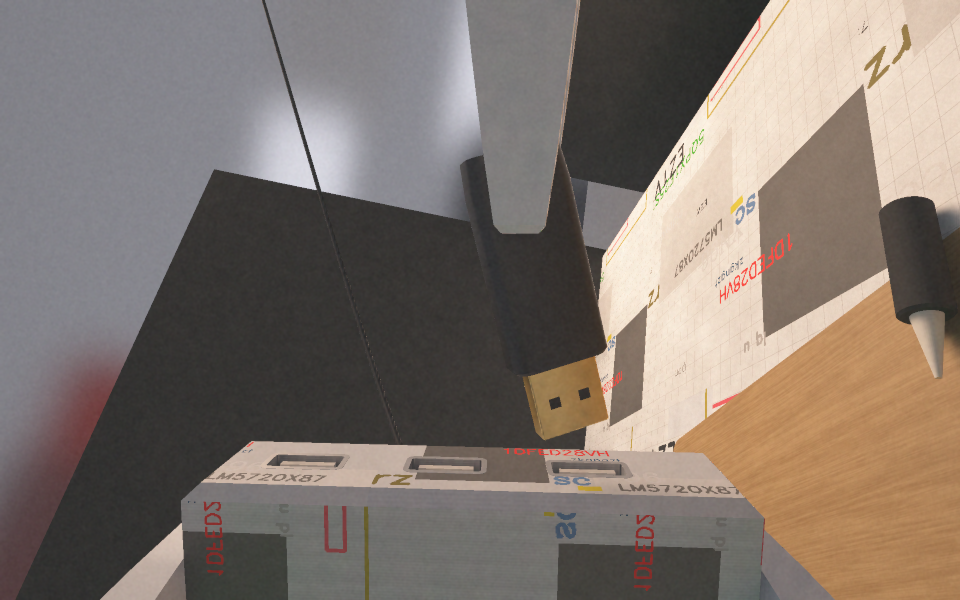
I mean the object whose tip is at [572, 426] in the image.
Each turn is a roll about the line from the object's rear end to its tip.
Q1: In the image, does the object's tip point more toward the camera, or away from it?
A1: away
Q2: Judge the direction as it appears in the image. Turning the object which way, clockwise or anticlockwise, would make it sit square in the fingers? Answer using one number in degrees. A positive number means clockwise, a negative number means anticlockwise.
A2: 20
